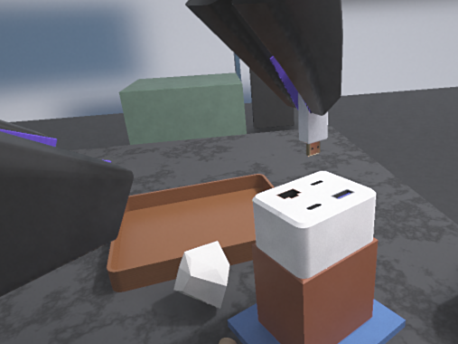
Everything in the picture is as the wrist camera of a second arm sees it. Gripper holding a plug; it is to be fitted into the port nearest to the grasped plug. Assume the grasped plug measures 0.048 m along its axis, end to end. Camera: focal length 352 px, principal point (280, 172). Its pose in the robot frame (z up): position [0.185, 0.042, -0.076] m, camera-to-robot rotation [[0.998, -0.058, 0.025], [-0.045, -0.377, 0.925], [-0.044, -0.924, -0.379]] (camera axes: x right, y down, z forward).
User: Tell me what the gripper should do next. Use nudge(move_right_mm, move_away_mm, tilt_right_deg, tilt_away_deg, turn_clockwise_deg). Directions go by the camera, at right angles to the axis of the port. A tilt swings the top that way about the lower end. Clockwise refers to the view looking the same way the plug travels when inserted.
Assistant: nudge(0.3, -0.1, 0, 0, 0)
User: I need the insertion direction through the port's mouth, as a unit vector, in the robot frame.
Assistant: [0.00, 0.00, -1.00]
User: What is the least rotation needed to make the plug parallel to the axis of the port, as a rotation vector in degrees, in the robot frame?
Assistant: [0, -1, 0]
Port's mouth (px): (314, 206)
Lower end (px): (313, 153)
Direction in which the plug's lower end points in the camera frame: [0.04, 0.93, 0.37]
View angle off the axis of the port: 62.1 degrees
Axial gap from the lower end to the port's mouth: 28.4 mm
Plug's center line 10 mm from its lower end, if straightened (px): (313, 133)
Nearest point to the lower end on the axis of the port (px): (313, 153)
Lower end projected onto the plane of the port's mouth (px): (313, 206)
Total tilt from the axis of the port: 0.6 degrees
